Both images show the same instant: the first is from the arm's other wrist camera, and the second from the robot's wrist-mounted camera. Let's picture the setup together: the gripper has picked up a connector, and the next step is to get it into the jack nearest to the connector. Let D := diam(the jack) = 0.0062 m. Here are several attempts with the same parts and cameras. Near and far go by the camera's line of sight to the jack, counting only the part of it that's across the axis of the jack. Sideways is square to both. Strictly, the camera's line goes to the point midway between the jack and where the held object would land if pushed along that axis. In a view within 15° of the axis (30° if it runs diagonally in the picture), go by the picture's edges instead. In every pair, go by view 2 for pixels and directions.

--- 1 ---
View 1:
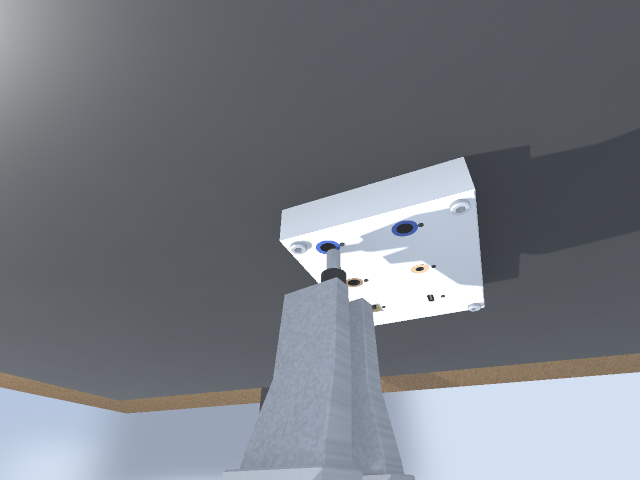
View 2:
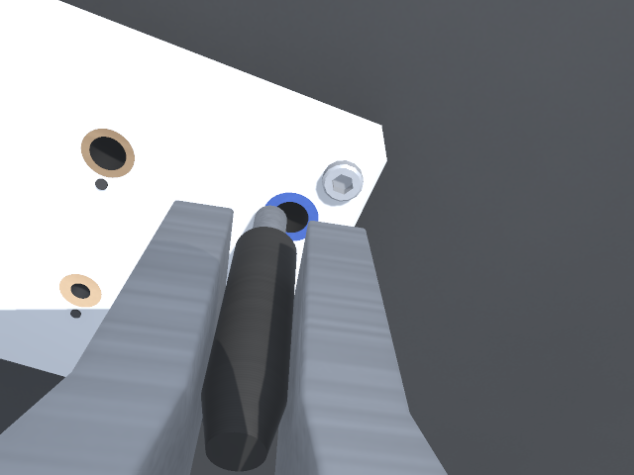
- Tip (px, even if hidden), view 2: (271, 217)
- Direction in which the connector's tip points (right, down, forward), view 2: [0.01, -0.54, 0.84]
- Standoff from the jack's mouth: 0.2 mm

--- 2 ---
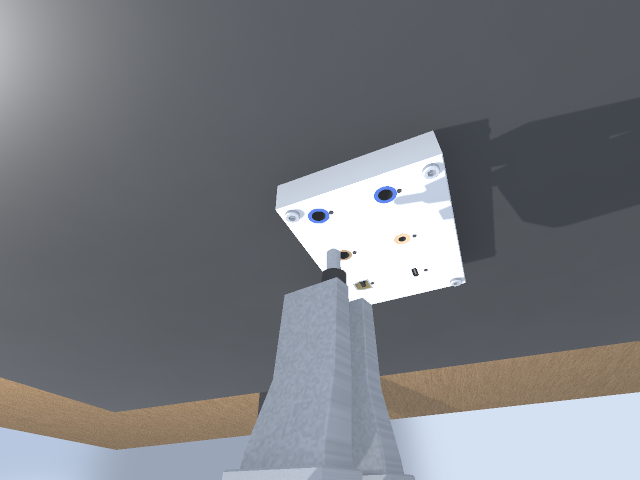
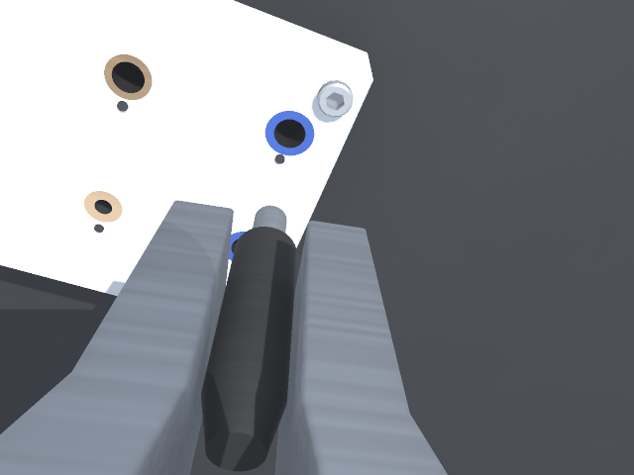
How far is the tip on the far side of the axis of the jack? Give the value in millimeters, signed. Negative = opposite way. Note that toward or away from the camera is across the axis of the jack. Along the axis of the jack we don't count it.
5.5
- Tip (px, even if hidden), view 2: (271, 217)
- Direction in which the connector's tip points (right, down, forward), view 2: [0.01, -0.54, 0.84]
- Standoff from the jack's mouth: 21.5 mm

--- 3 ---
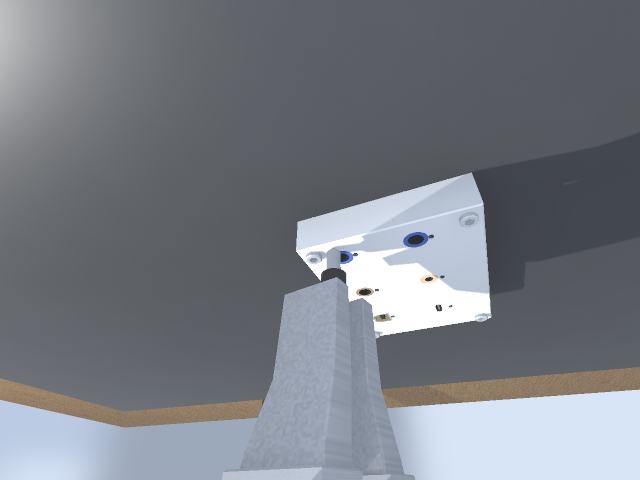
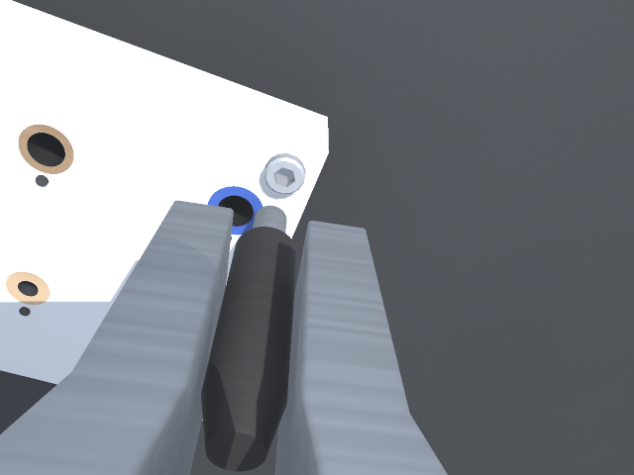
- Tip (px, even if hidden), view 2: (271, 217)
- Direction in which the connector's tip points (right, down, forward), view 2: [0.01, -0.54, 0.84]
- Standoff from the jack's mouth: 0.4 mm

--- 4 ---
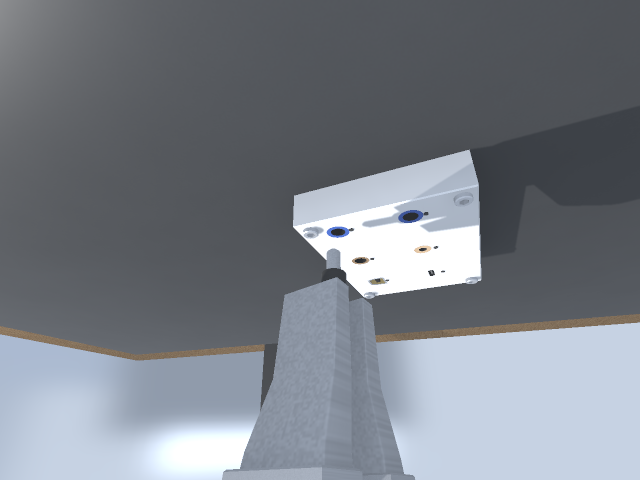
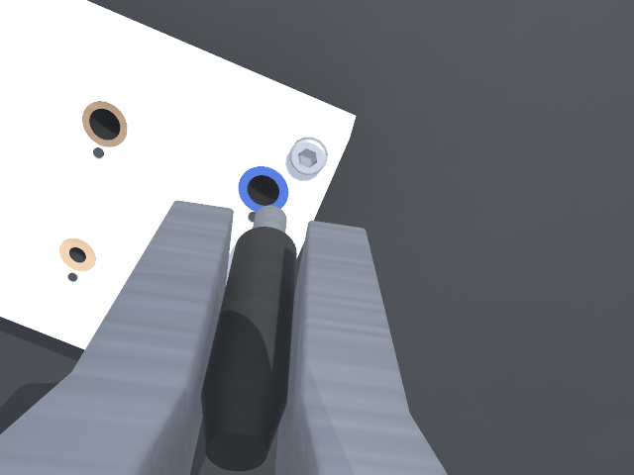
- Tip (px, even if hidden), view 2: (271, 217)
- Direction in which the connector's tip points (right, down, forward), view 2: [0.01, -0.54, 0.84]
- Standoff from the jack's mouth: 10.4 mm
